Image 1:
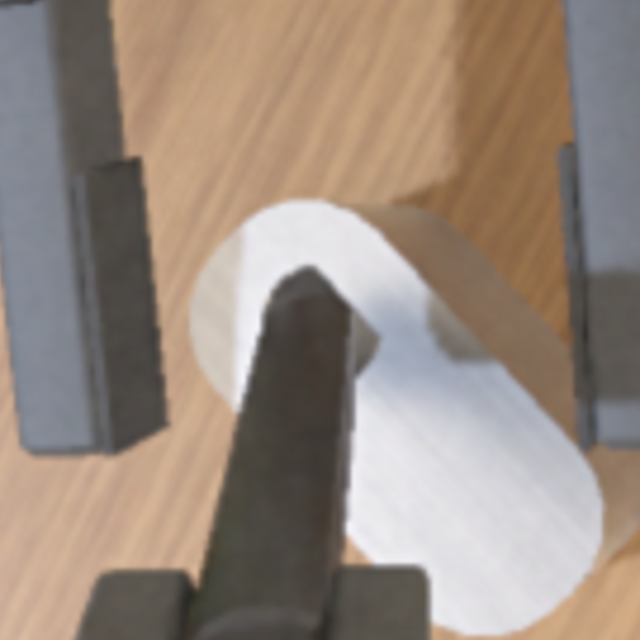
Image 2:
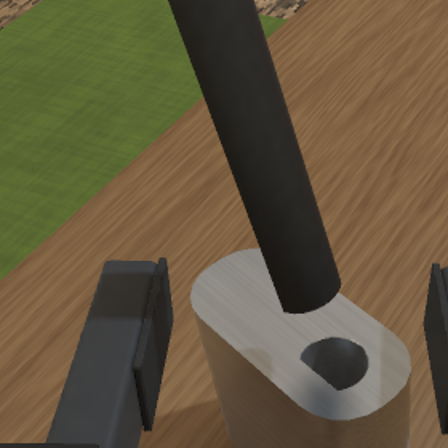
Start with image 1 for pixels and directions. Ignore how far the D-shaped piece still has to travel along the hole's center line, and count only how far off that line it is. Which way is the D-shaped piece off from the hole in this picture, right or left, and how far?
Right, 3.6 mm

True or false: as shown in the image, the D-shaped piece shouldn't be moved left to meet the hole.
False

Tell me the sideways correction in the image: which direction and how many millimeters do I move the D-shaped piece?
Left, 3.6 mm

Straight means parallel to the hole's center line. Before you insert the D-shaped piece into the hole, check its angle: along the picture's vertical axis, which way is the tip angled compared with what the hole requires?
Up

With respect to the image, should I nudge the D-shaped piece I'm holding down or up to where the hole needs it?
up

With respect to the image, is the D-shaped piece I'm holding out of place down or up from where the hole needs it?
down

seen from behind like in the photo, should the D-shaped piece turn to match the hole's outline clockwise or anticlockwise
anticlockwise

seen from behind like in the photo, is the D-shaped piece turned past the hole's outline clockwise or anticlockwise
clockwise

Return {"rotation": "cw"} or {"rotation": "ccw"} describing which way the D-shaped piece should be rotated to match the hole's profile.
{"rotation": "ccw"}

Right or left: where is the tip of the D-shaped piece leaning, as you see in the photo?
left

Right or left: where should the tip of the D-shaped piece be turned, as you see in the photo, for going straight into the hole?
right
